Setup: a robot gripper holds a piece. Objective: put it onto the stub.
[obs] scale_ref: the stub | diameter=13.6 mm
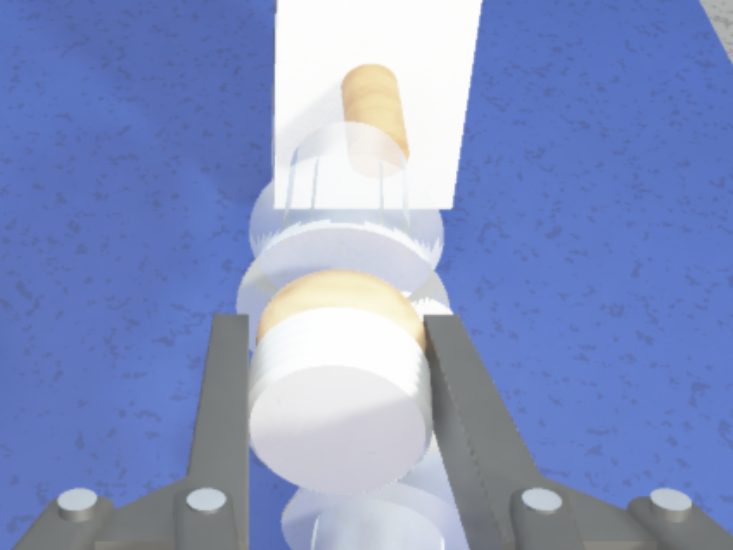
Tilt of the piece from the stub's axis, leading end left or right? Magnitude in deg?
Right, 4 deg
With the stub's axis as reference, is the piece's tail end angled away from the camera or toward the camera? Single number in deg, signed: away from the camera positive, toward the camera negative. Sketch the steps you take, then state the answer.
Leading end at (348, 171)
50 mm back along its center line: (341, 330)
If it were straight, that would be at (368, 362)
The difference has a component of 30.8 px toward the camera
At about 3.85 px/mm, that's 30.8 / 3.85 = 8.0 mm
Its tail end leans asin(8.0 / 50) = 9° that way, so its leading end points away from the camera
Answer: -9
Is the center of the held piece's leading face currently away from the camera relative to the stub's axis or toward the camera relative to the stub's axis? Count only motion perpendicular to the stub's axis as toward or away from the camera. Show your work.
Leading end at (348, 171), stub at (378, 155)
Gap along the axis ≈ 13.3 mm
Pushed straight on, it lands at (344, 131)
Its miss has a component of 28.1 px toward the camera
Scale that way ≈ 3.51 px/mm
Offset = 28.1 / 3.51 = 8.0 mm
Answer: Toward
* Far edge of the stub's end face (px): (381, 178)
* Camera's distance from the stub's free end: 25.9 cm
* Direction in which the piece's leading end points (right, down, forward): [0.10, -0.49, 0.87]
